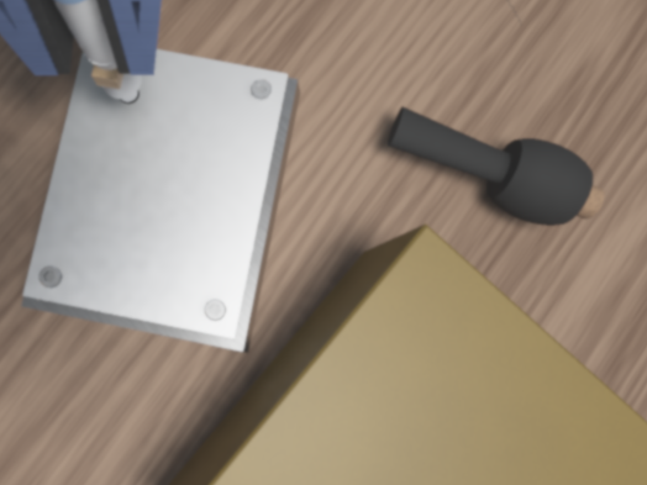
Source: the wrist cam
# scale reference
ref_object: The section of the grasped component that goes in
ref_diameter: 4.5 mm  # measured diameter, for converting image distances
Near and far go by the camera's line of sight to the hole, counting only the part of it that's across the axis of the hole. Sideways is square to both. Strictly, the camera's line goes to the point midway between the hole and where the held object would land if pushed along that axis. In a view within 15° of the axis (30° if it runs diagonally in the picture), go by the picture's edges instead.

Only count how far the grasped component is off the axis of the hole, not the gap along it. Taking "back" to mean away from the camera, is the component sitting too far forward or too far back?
too far forward

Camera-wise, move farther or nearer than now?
Farther
